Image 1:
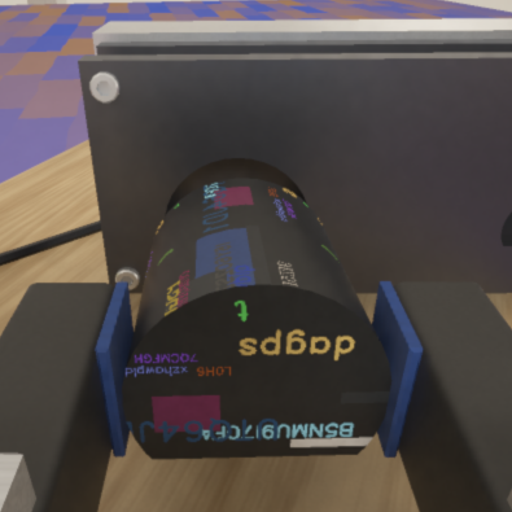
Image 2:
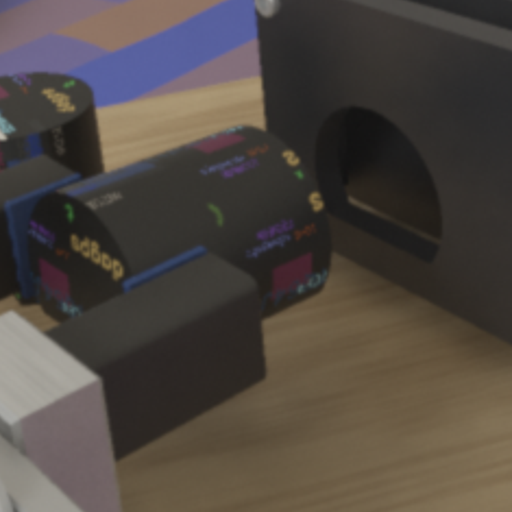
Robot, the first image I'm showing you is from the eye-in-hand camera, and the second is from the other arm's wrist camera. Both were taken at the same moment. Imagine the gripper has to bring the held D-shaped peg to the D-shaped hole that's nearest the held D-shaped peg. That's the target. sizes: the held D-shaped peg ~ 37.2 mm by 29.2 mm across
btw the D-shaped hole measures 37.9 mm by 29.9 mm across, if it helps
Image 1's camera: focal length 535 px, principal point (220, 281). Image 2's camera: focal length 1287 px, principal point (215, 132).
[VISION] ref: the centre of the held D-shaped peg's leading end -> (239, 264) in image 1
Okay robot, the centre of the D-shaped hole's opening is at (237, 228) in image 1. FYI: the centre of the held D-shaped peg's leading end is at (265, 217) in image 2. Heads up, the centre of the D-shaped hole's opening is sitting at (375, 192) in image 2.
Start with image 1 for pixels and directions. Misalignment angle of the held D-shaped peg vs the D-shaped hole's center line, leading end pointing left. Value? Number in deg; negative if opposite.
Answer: 2

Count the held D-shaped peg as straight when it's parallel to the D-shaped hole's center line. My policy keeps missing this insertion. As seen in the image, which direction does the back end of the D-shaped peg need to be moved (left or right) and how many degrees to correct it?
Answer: Left, 2 degrees

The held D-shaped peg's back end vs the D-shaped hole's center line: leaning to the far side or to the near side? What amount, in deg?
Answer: near side, 4°

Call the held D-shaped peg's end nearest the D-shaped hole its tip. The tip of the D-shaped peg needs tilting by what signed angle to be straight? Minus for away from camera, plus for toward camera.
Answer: +4°

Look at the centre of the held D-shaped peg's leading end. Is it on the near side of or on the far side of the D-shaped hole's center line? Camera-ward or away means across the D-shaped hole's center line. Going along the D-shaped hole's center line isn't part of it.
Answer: near side

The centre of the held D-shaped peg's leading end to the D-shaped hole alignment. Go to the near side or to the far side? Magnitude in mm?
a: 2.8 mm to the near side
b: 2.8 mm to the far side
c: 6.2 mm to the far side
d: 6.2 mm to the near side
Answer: c

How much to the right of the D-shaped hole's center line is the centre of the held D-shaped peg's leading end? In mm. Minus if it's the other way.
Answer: 0.3
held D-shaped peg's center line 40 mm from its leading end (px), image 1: (255, 391)
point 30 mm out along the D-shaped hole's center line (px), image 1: (239, 292)
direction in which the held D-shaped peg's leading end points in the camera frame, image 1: [-0.02, -0.48, 0.88]
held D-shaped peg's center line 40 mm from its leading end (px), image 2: (94, 288)
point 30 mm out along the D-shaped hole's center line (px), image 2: (264, 246)
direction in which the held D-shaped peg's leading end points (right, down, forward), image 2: [0.77, -0.28, 0.57]
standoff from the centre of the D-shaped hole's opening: 29.2 mm
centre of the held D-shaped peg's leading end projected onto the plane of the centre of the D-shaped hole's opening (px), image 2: (373, 165)
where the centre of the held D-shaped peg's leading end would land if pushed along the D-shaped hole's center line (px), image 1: (237, 206)
